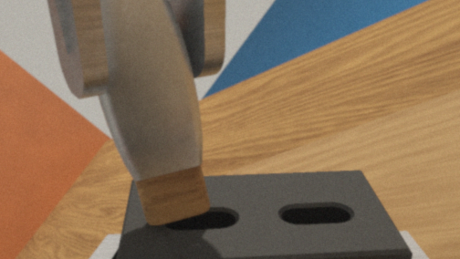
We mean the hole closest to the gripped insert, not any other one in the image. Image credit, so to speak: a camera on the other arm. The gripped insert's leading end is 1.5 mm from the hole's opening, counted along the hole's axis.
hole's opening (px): [200, 218]
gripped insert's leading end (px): [179, 215]
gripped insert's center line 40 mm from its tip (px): [128, 20]
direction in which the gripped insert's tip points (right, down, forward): [0.19, 0.91, 0.36]
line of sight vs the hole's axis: 61°
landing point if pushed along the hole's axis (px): [179, 221]
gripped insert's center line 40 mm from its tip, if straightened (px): [164, 20]
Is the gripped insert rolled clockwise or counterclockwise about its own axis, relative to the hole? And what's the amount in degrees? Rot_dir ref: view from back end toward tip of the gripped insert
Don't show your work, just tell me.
counterclockwise, 10°
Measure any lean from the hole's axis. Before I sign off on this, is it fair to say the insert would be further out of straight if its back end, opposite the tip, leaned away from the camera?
Yes
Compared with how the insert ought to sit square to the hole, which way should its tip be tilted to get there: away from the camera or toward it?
Away from the camera
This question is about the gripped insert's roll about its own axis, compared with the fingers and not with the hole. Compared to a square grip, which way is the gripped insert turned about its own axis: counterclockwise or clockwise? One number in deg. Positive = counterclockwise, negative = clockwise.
-18
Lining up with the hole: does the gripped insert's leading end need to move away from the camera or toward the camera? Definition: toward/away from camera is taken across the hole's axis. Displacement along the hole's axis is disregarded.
away
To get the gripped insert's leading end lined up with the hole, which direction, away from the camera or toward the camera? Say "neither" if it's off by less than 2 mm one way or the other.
neither
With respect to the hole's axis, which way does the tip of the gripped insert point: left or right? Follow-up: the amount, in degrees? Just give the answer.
right, 10°
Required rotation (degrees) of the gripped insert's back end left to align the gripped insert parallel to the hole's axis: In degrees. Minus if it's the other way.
-10
